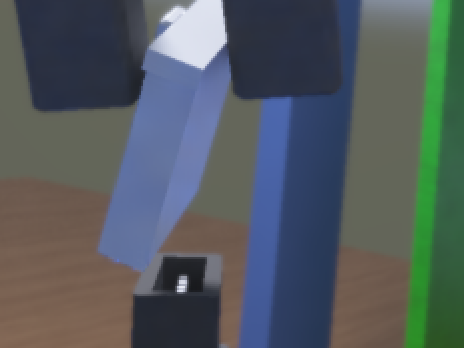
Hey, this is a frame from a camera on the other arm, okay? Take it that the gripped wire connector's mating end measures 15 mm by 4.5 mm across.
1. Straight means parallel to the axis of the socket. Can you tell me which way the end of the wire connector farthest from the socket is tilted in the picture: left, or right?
Right
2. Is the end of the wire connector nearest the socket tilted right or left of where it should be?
left
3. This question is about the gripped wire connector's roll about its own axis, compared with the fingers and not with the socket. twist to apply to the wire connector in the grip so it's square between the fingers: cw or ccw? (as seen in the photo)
ccw
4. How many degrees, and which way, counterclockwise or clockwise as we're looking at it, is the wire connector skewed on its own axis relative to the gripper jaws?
10 degrees clockwise
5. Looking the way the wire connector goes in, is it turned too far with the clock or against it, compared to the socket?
With it
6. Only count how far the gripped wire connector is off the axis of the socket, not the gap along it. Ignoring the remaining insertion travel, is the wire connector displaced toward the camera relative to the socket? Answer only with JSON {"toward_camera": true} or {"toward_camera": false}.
{"toward_camera": true}
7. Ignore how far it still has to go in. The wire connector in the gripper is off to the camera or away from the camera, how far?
To the camera, 4.9 mm.
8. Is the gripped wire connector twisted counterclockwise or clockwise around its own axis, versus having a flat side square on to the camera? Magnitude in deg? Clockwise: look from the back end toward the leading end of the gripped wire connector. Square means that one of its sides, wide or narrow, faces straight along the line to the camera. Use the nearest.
12 degrees clockwise
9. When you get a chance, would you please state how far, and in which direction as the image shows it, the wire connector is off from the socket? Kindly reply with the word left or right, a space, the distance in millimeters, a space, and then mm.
left 3.2 mm
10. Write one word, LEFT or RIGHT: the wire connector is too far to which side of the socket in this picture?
LEFT
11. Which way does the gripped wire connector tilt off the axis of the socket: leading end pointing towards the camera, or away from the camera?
away
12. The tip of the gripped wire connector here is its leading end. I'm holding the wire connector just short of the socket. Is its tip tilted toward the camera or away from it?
Away from the camera.
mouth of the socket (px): [181, 272]
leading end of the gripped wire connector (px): [150, 222]
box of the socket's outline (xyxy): [151, 256, 207, 291]
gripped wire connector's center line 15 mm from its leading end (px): [189, 84]
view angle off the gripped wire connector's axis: 55 degrees
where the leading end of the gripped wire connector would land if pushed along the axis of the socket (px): [147, 284]
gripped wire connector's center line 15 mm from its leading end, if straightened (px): [157, 63]
